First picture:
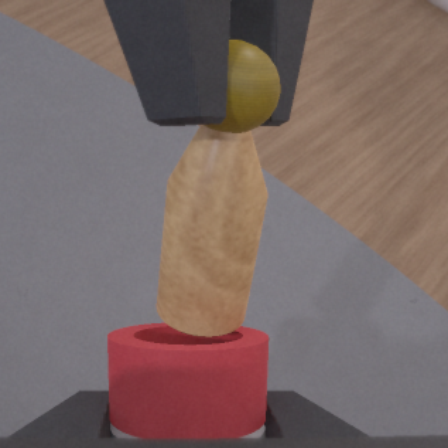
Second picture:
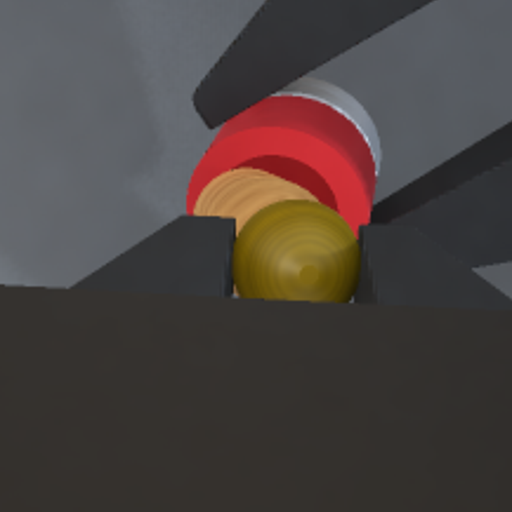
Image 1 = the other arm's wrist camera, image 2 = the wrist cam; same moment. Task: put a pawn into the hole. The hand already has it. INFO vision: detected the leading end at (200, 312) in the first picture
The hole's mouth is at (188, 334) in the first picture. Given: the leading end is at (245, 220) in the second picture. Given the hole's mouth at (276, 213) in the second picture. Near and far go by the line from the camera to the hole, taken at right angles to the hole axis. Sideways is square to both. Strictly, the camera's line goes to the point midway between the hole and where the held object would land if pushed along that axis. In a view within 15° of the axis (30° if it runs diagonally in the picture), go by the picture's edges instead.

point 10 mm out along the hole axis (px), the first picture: (188, 270)
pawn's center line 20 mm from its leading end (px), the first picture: (216, 197)
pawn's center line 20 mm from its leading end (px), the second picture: (269, 241)
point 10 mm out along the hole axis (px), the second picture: (262, 246)
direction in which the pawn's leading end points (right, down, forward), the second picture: [-0.16, -0.15, 0.98]
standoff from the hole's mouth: 3 mm
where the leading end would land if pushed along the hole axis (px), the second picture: (249, 211)
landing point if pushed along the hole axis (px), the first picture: (200, 331)
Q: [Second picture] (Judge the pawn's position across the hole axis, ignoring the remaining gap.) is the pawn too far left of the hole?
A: yes
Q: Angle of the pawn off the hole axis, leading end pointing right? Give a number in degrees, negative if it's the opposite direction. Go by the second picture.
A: -11
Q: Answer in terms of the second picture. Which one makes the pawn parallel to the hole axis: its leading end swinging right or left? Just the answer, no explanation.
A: right
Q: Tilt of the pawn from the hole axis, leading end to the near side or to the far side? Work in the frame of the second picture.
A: far side
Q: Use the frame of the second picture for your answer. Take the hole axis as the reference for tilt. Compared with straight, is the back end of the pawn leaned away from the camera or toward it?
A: Toward the camera
